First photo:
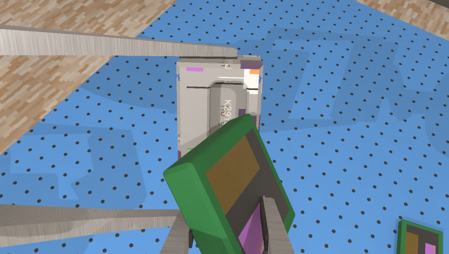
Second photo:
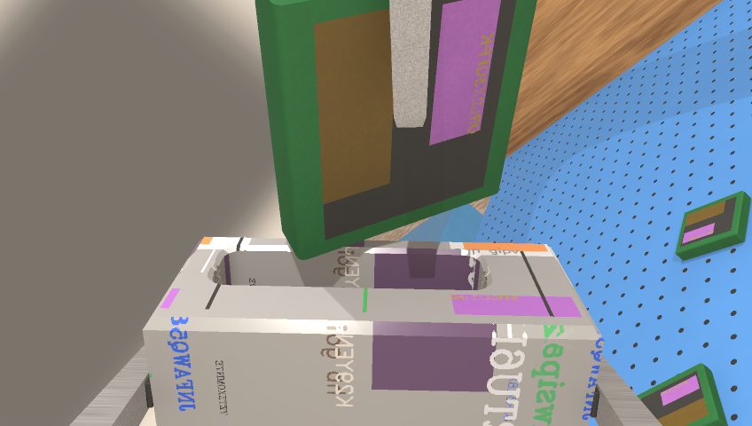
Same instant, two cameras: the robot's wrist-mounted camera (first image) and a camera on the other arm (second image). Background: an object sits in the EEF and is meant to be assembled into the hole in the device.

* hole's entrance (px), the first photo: [226, 143]
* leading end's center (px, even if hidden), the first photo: [262, 168]
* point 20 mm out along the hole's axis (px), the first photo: [225, 162]
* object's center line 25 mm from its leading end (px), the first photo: [243, 194]
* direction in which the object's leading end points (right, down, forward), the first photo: [0.37, -0.29, 0.88]
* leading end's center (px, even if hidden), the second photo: [394, 213]
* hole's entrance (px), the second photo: [351, 266]
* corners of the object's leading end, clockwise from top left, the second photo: [288, 233], [471, 172], [492, 194], [303, 260]
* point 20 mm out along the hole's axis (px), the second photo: [351, 170]
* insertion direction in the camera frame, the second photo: [-0.02, 0.92, 0.38]
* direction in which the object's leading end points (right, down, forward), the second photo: [-0.02, 0.73, 0.68]
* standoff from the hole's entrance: 5.1 mm
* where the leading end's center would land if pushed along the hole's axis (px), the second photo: [393, 234]
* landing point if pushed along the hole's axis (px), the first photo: [261, 163]

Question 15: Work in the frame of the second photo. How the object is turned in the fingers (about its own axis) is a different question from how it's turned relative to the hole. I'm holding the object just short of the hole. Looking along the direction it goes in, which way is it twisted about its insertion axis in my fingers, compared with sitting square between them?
Counterclockwise

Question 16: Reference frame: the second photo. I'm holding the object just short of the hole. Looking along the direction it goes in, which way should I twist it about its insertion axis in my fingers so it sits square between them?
Clockwise

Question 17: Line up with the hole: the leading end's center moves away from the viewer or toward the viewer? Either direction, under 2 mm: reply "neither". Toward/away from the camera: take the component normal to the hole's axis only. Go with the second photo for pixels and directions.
toward

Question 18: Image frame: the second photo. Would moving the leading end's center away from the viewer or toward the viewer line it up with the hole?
toward

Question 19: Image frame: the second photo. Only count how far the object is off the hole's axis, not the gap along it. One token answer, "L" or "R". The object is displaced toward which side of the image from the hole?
R

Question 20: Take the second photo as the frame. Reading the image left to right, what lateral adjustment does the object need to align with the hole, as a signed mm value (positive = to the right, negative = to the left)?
-8.8 mm

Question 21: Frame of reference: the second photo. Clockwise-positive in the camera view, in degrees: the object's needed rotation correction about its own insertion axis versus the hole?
28°

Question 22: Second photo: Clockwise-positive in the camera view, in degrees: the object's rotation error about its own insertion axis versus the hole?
-28°

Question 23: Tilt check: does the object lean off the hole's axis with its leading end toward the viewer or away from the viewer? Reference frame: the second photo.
away

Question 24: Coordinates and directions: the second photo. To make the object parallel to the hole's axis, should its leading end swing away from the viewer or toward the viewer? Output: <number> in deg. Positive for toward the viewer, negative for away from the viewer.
20

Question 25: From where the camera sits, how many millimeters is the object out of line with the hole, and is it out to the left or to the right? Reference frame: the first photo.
14.8 mm, to the right
